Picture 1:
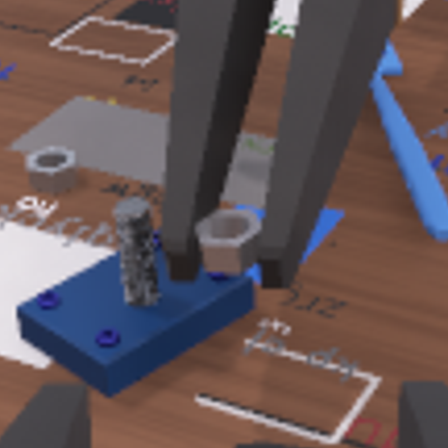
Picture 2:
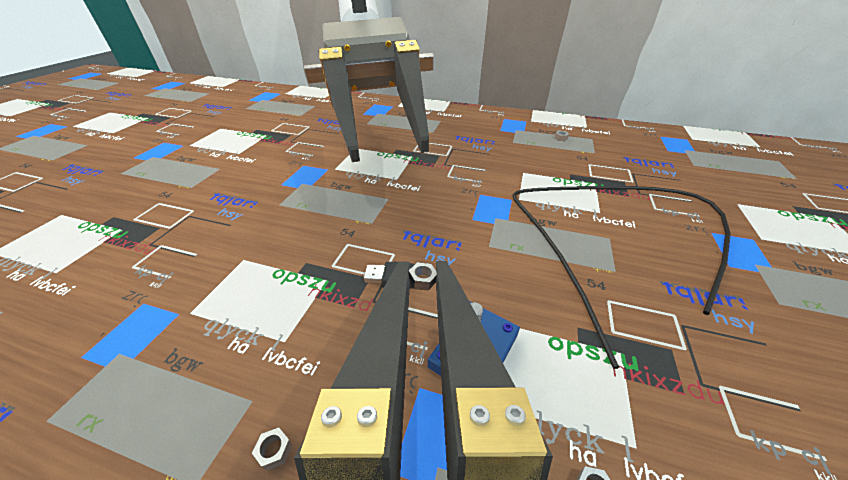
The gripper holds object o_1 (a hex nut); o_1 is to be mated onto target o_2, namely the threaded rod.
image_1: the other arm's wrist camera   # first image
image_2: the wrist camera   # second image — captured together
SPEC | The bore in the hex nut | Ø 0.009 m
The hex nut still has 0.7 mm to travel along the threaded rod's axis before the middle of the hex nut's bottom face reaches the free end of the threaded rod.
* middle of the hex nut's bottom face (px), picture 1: (232,255)
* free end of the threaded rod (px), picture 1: (132,206)
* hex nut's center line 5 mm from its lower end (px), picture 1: (229,234)
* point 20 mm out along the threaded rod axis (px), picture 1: (123,122)
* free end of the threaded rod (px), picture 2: (475,308)
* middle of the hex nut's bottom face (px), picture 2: (422,281)
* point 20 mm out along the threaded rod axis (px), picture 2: (479,281)
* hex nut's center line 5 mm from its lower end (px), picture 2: (423,274)
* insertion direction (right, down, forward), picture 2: [0.00, 0.75, 0.67]
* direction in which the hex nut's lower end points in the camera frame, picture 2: [-0.07, 0.76, 0.65]
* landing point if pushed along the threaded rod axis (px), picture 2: (422,281)
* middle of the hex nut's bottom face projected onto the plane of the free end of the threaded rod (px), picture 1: (232,258)
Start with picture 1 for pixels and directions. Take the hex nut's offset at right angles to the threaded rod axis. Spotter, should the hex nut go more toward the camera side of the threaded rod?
No
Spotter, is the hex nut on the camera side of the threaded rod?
Yes
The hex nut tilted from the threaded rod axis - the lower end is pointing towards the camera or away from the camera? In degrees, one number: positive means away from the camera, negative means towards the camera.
0
